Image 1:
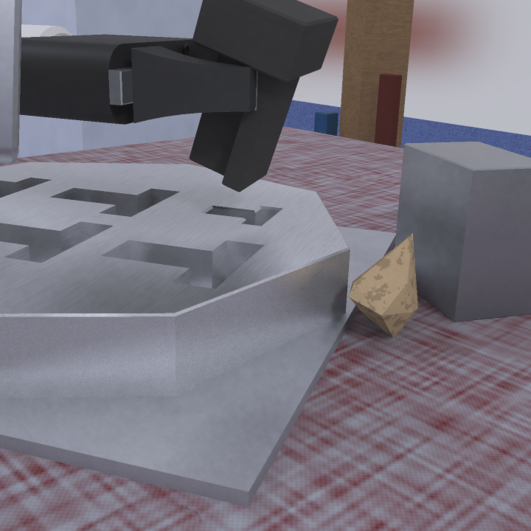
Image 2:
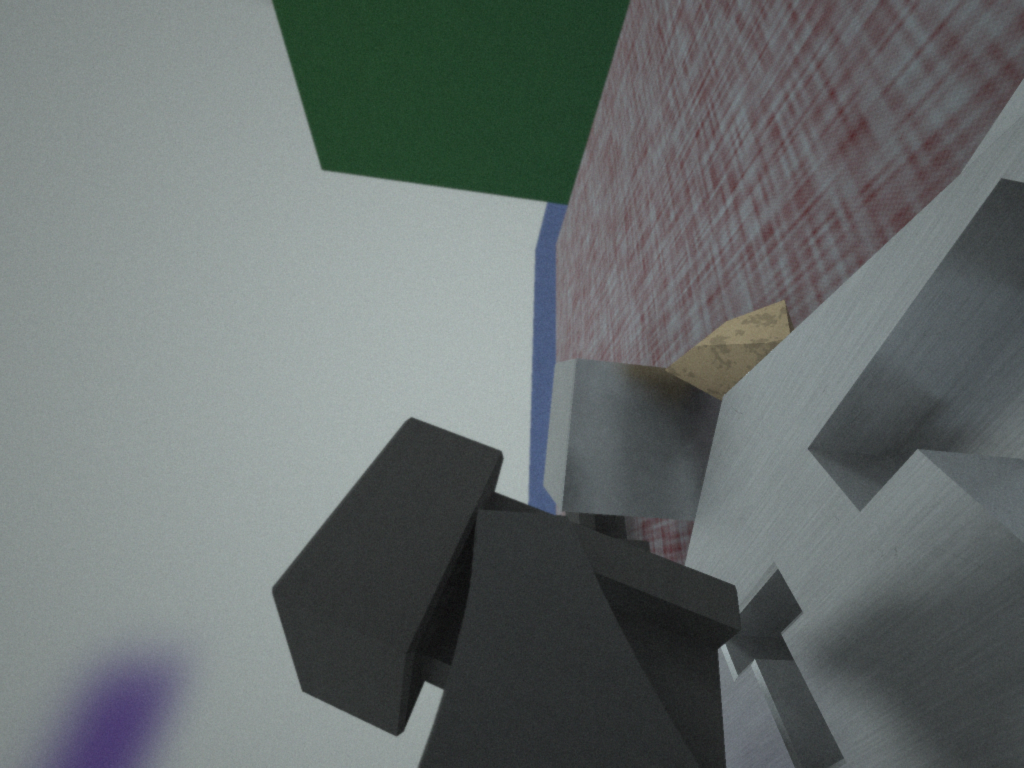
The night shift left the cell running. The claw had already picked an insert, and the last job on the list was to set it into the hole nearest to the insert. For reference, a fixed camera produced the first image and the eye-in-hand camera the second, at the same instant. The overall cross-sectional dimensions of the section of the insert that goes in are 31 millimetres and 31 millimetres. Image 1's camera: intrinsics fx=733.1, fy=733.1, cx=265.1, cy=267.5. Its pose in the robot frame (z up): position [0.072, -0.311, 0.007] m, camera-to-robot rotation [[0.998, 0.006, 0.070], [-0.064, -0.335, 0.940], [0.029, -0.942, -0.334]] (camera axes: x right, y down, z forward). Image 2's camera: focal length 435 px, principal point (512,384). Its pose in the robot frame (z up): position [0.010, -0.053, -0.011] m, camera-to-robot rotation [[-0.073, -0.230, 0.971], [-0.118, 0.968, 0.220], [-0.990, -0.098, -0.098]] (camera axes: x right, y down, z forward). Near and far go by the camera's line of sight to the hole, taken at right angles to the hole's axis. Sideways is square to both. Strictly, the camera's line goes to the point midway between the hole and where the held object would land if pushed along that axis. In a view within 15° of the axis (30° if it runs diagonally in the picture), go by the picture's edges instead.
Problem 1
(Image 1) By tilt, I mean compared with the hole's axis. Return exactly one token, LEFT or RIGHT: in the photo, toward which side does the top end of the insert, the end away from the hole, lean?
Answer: RIGHT
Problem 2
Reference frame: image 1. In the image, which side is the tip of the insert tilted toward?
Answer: Left
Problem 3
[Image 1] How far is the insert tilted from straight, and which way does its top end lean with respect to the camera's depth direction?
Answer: 10.6 degrees, top end toward the camera
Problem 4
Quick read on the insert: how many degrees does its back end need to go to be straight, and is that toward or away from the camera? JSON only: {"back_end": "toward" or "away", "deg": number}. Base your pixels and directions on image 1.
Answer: {"back_end": "away", "deg": 10.6}
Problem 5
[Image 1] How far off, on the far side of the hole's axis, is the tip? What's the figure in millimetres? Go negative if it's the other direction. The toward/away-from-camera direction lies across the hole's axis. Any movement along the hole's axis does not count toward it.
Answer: -2.1
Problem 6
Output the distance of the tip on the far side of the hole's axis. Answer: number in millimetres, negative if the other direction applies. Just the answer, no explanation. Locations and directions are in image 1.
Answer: -2.1
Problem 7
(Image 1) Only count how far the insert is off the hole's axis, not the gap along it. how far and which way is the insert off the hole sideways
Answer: 7.3 mm left
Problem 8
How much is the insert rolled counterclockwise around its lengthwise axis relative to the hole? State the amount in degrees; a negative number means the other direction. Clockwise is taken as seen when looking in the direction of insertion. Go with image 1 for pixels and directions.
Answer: -3.1
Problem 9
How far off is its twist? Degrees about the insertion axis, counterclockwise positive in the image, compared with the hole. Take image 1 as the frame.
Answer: -3.1
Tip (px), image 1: (223,170)
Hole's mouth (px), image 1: (239,212)
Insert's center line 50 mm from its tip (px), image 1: (256,65)
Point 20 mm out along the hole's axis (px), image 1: (239,170)
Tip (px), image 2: (707,696)
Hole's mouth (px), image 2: (777,675)
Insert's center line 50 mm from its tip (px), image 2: (471,596)
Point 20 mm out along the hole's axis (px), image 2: (689,672)
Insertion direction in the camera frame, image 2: [0.99, 0.10, 0.10]
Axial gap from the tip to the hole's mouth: 20.5 mm
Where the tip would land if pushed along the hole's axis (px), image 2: (803,699)
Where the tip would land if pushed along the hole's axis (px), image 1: (223,213)
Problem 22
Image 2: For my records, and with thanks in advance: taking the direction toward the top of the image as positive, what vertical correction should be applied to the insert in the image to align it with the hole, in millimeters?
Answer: +4.1 mm
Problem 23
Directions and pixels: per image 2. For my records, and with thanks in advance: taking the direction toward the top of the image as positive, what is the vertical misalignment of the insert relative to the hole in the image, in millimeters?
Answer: -4.1 mm
